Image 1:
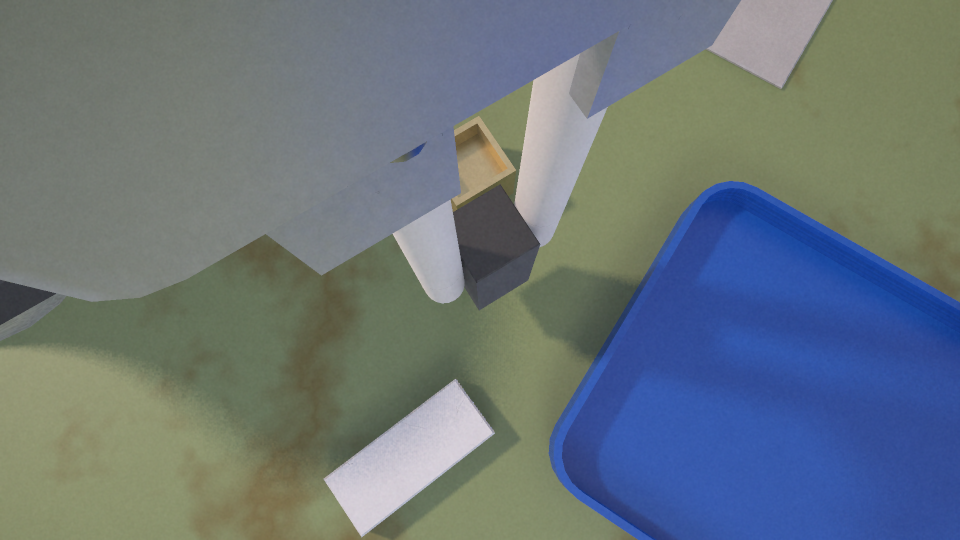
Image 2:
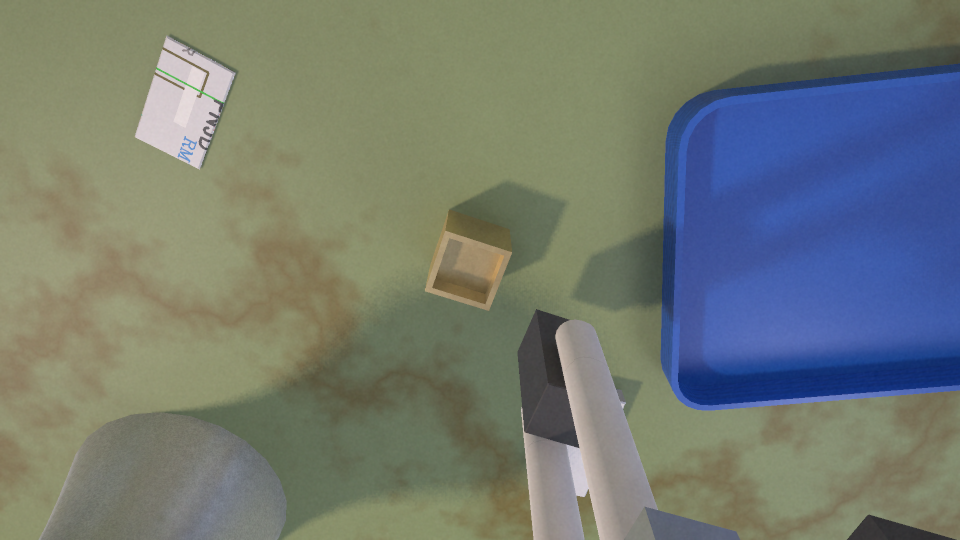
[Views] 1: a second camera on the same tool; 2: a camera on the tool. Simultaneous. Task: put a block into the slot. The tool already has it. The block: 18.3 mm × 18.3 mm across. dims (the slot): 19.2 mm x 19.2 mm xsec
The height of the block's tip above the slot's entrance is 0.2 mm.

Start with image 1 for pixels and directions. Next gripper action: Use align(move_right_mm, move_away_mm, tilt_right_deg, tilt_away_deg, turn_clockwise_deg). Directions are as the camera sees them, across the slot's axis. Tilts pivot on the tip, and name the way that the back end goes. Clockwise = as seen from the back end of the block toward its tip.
align(-5.1, 38.3, 0, 0, 0)
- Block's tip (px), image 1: x=488, y=271
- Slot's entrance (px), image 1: x=467, y=160
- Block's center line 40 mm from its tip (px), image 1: x=488, y=236
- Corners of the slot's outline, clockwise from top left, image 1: x=428, y=151, x=477, y=123, x=507, y=168, x=458, y=197
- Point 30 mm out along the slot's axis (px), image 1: x=464, y=117
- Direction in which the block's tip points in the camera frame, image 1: [0.01, 0.22, 0.98]
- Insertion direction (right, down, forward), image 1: [0.01, 0.22, 0.98]
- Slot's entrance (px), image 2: x=467, y=272
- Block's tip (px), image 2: x=550, y=337
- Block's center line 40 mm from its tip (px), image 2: x=564, y=408
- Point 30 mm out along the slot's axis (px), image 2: x=465, y=315
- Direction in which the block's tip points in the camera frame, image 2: [0.01, -0.41, 0.91]
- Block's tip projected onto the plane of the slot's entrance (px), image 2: x=550, y=337
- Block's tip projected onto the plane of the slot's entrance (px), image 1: x=488, y=271

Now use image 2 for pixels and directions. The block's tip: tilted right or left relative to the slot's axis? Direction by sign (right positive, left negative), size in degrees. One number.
0
